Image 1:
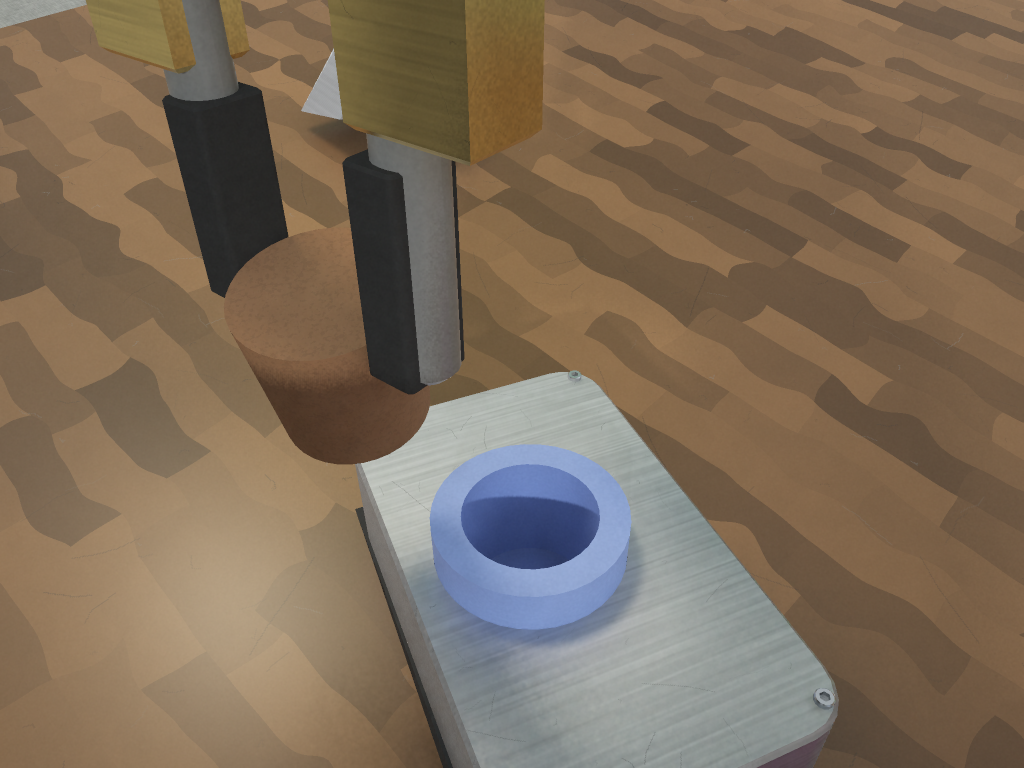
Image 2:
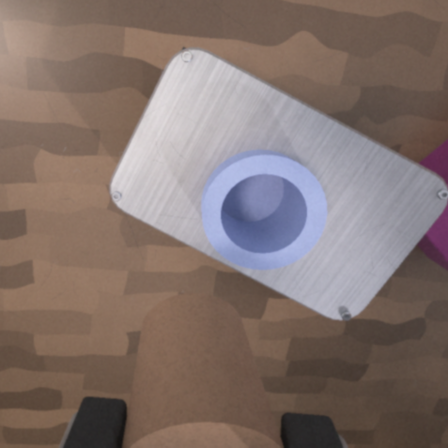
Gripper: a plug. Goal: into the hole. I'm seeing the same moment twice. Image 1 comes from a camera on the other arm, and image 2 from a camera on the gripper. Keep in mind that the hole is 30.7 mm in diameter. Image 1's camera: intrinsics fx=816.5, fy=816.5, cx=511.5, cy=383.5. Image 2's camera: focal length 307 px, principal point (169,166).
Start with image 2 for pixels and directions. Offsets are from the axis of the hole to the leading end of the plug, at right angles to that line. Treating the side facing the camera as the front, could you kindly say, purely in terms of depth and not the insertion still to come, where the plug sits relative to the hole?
Behind it

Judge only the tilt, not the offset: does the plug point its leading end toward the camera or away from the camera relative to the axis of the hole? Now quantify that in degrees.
11° toward

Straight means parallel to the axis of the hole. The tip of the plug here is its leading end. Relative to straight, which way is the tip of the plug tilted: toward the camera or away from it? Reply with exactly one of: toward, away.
toward

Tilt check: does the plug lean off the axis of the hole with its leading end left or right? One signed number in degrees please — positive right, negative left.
-2

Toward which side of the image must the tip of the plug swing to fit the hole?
Right
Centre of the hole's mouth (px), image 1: (530,513)
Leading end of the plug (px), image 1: (357,404)
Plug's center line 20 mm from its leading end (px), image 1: (334,332)
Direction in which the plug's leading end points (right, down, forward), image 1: [0.06, 0.64, 0.76]
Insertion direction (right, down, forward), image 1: [0.01, 0.78, 0.63]
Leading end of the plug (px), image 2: (192,331)
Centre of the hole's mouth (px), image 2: (263,214)
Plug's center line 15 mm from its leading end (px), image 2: (196,387)
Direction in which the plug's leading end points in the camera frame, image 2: [0.00, -0.38, 0.92]
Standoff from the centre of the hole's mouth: 33 mm
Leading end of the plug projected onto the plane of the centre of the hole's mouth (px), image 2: (193,267)
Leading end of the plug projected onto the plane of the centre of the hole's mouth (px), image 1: (377,519)
